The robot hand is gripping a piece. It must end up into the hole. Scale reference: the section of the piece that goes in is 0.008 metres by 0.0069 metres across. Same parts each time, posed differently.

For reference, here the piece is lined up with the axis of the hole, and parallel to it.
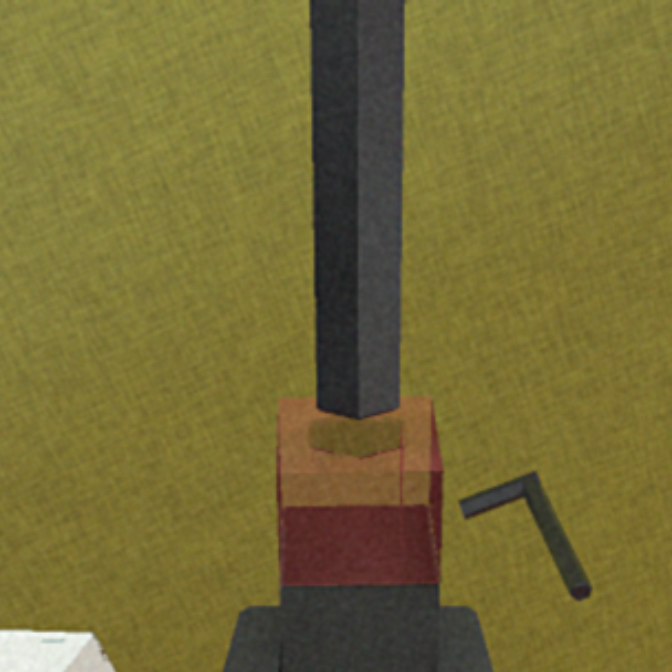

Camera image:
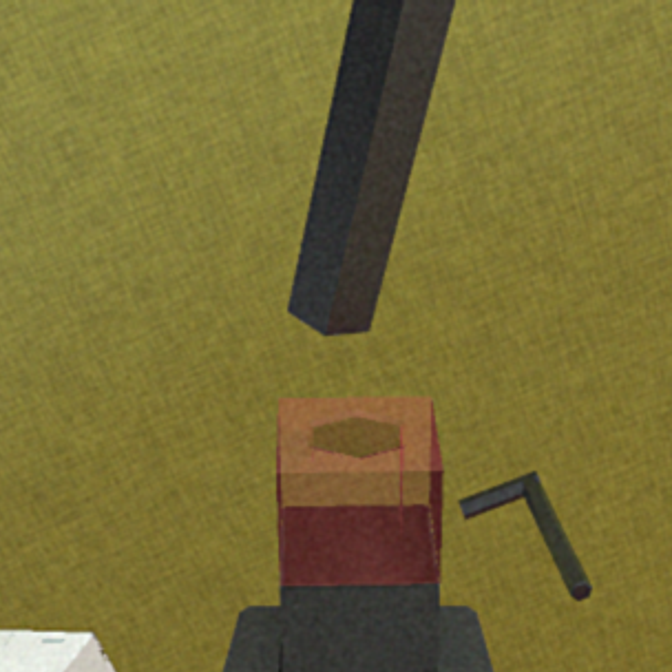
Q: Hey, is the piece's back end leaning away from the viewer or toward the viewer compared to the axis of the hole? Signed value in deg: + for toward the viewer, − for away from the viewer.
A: +16

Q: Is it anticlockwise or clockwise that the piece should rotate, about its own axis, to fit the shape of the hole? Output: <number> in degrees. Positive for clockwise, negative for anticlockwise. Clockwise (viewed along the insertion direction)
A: -7

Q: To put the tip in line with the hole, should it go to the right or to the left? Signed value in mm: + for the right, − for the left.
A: +2.2
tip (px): [330, 312]

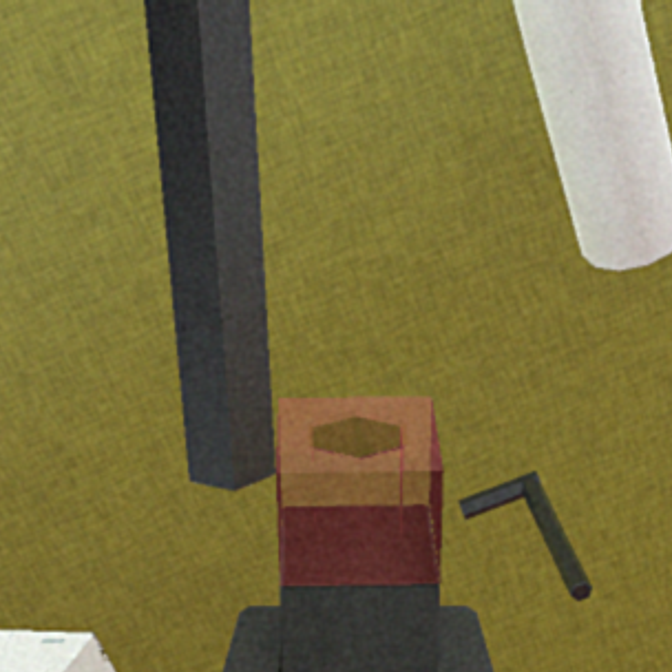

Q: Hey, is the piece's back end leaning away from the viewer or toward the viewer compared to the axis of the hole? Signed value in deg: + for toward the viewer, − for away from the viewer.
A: +6

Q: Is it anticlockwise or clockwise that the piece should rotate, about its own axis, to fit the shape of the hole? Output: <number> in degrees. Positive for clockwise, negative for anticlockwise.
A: +6

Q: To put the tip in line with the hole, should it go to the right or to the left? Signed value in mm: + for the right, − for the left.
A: +10.5
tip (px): [231, 469]

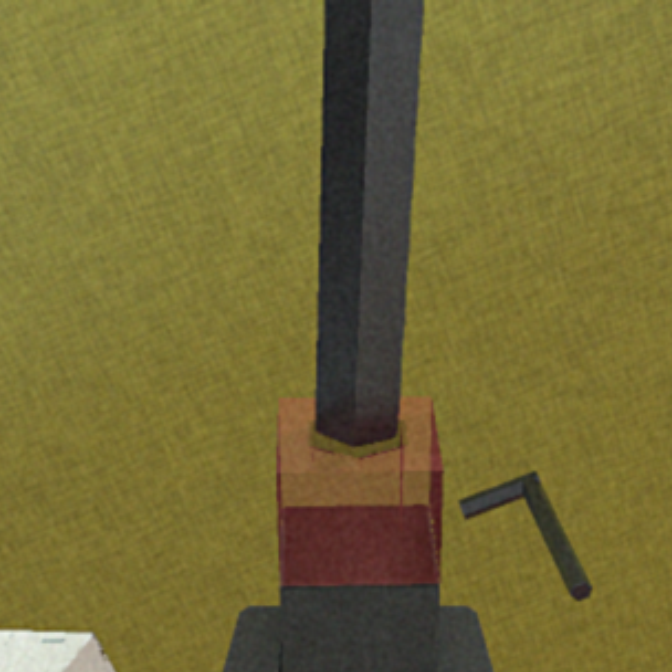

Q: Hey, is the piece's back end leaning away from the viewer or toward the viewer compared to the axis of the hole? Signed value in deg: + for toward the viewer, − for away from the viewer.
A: +7

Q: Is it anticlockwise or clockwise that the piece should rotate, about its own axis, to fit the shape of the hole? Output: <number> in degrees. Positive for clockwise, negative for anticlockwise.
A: -6

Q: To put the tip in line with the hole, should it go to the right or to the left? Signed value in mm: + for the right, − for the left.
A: 0.0
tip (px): [357, 426]

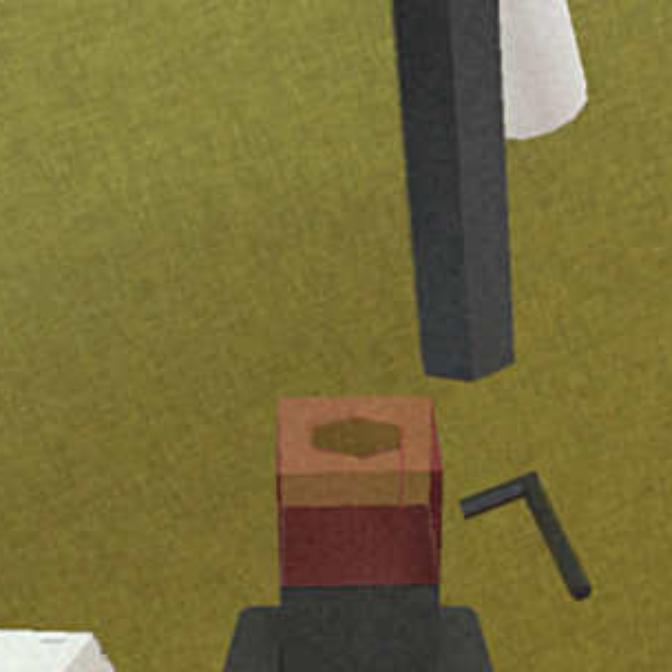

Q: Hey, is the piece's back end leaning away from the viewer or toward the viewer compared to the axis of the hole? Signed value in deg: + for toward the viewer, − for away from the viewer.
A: +5

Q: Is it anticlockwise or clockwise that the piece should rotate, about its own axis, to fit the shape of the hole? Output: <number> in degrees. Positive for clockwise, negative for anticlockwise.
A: +2

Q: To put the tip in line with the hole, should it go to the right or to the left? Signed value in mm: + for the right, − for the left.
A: -8.7
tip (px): [466, 361]

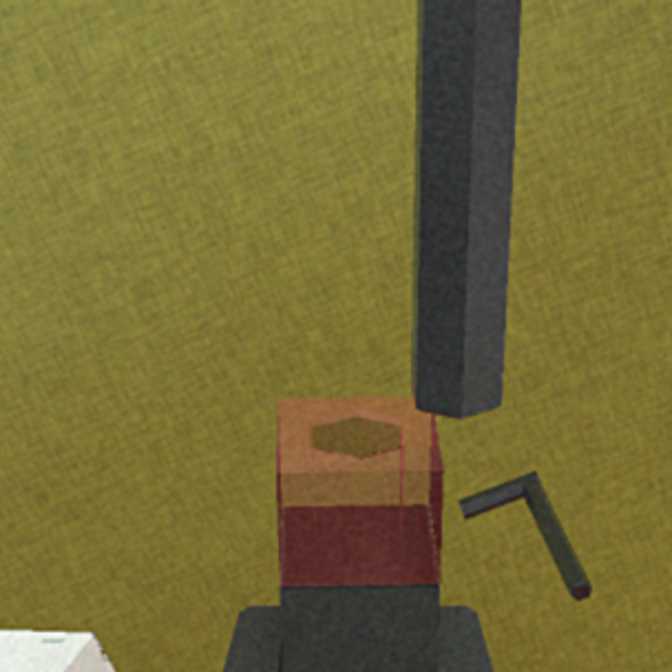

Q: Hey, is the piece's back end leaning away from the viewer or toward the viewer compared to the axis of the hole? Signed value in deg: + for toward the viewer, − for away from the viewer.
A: 0

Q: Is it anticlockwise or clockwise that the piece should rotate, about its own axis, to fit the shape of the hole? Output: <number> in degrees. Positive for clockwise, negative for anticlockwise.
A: +3

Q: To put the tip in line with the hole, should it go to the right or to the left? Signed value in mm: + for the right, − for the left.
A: -8.1
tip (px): [455, 402]

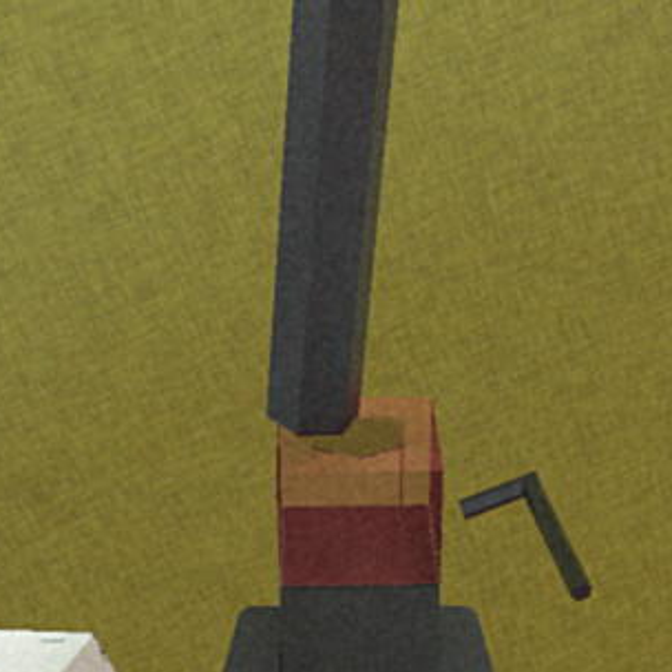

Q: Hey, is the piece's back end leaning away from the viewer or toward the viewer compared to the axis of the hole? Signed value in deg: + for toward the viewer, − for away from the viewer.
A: 0

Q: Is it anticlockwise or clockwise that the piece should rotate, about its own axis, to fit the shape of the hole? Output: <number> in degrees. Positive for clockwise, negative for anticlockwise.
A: -19

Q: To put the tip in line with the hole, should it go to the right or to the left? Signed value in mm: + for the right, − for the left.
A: +3.8
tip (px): [312, 420]

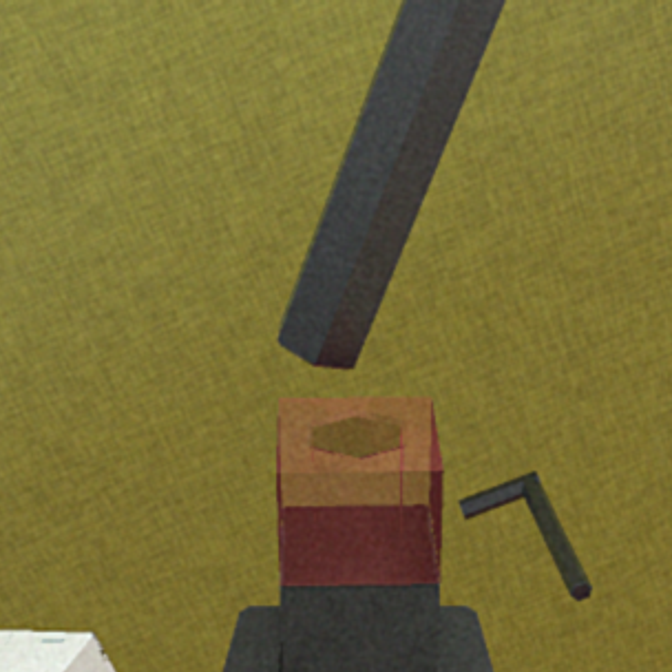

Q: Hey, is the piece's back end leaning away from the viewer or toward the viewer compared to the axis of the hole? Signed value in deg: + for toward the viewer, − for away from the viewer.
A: +2

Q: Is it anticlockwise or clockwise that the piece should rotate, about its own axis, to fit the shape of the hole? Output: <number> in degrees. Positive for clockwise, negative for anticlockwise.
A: -2

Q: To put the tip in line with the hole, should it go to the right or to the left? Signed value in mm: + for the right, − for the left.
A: +3.6
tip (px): [314, 350]
